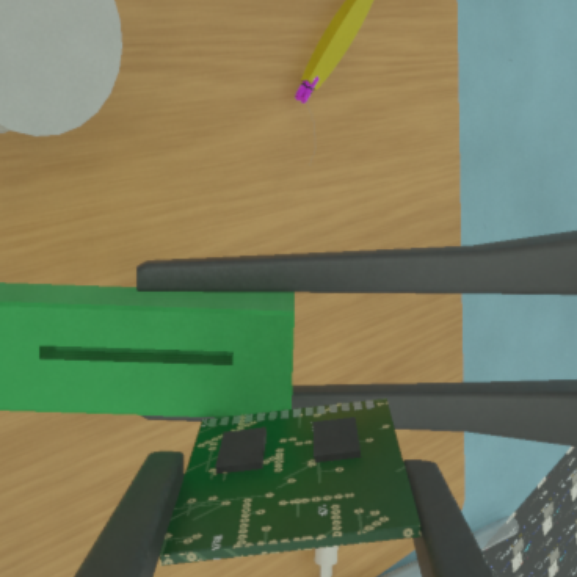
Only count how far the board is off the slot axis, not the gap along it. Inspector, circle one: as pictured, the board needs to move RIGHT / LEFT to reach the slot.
Left
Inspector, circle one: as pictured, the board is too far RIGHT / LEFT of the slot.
Right
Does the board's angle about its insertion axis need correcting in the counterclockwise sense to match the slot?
No.
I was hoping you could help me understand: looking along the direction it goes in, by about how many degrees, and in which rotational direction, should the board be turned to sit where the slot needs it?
9° clockwise
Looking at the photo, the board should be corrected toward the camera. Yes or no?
Yes
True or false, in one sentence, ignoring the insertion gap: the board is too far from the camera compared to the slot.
True, it is too far from the camera.
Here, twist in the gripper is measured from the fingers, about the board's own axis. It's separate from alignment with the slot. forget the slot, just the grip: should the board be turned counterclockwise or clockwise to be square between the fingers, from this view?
clockwise
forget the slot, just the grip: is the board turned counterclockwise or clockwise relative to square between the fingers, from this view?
counterclockwise
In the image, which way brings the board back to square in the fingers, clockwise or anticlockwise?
clockwise
